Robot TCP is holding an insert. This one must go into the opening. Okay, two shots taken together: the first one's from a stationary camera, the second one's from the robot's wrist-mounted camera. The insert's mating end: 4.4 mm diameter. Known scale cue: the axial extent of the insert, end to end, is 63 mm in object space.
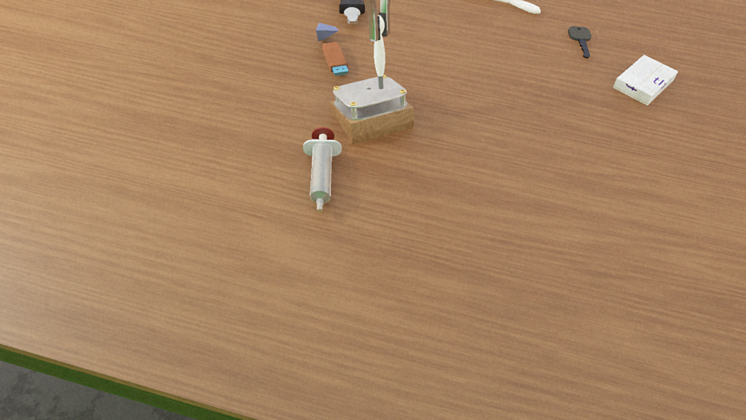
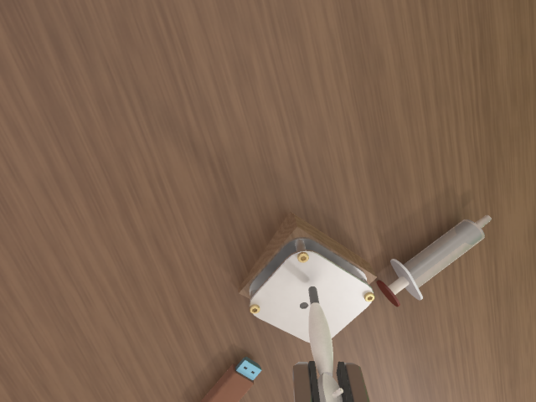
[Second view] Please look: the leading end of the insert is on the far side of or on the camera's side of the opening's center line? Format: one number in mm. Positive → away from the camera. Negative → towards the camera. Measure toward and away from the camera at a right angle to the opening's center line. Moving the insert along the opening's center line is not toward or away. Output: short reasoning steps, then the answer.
The second view: leading end at [312, 289], opening at [303, 305]
The first view: leading end at [381, 88], opening at [369, 88]
Let g be the gap along the axis, d the offset away from the second view's camera, and s the offset to the right in the second view
s ≈ 6.4 mm
In the second view it looks -7.2 mm out along the axis: 0.72 g + 0.7 d - 0.02 s = -7.2
In the first view it looks 10.6 mm across the axis (right is positive): -0.94 d - 0.34 s = 10.6
Solving: g = 3.4 mm, d = -13.6 mm
=> -13.6
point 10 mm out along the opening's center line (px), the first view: [368, 78]
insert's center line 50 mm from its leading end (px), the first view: [378, 31]
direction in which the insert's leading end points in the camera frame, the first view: [0.05, 0.86, 0.51]
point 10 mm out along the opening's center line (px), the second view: [306, 319]
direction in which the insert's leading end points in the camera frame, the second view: [0.01, -0.46, 0.89]
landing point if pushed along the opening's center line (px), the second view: [311, 284]
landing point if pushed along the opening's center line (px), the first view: [381, 92]
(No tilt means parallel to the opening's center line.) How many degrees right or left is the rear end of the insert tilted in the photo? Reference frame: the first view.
2° right.
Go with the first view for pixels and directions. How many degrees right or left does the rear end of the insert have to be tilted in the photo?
2° left.
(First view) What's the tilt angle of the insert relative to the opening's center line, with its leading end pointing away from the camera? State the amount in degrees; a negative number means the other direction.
-3
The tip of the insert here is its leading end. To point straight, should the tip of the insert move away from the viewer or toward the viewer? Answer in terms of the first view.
away
